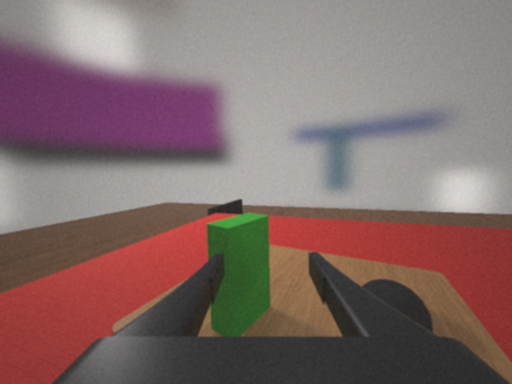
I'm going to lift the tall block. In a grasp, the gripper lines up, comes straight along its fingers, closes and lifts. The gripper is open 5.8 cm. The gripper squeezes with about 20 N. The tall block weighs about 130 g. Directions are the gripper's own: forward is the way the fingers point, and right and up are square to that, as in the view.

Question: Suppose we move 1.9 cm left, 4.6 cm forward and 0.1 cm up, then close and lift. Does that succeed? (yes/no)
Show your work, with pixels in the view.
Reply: Open fingertips: (212, 239) and (275, 238)
Their height above the table: 8.0 cm
Way in: a finger hits the tall block at (209, 252).
Answer: no

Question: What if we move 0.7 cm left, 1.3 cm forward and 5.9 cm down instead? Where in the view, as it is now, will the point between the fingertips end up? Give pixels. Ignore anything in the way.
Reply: (257, 327)

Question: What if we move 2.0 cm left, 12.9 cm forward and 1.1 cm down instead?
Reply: (248, 227)

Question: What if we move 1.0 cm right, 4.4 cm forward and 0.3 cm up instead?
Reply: (275, 237)

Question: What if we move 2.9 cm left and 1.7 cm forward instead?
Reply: (227, 253)
